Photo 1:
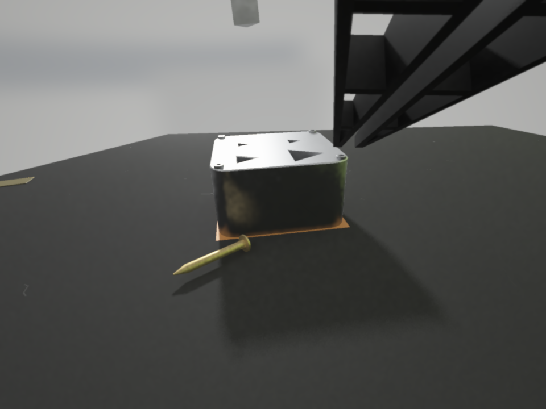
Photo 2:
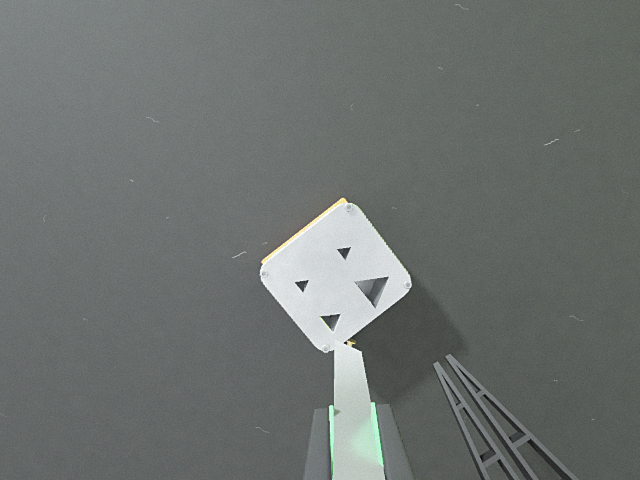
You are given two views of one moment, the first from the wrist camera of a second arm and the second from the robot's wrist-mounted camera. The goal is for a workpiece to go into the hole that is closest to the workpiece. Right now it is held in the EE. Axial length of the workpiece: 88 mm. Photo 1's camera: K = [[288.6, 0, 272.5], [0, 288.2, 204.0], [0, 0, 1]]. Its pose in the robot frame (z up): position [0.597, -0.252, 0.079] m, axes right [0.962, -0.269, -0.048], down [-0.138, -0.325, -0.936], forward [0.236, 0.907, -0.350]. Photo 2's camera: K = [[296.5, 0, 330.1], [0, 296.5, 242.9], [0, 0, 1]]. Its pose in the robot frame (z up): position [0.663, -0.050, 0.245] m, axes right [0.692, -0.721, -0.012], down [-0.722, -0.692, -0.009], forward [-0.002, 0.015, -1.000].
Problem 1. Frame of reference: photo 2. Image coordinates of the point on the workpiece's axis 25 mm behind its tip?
(346, 384)

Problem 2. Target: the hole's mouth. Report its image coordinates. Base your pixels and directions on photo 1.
(244, 158)

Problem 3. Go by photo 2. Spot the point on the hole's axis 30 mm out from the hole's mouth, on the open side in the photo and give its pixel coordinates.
(334, 339)

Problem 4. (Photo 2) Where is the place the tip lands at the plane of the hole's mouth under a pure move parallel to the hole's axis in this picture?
(333, 307)

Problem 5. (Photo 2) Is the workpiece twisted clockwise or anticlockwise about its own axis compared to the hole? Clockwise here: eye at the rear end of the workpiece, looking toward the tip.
Clockwise

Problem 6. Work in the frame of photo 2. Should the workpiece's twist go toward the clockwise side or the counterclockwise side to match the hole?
counterclockwise

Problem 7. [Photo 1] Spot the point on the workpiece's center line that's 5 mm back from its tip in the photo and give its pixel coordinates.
(245, 13)

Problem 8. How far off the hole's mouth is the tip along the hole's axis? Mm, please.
68.2 mm

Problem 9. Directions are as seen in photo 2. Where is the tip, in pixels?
(344, 352)

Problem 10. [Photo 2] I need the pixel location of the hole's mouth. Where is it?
(331, 321)

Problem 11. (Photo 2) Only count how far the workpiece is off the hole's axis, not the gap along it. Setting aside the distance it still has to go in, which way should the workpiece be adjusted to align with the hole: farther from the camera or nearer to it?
Farther

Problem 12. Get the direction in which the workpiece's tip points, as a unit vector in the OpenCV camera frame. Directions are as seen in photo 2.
[0.02, -0.08, 1.00]

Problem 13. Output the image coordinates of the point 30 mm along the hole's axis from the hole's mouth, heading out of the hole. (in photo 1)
(239, 106)

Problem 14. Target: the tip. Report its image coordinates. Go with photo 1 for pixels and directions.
(246, 25)

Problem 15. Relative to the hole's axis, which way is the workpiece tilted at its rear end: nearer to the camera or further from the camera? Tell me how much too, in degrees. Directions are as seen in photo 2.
1° nearer

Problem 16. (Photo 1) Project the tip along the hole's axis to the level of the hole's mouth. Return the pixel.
(255, 154)

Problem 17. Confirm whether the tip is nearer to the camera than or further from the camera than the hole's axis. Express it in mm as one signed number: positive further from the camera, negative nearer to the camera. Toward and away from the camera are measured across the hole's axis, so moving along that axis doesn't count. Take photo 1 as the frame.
7.2

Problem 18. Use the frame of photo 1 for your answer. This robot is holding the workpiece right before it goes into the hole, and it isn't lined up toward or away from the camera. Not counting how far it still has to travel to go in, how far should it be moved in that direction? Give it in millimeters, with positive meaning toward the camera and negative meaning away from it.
+7.2 mm
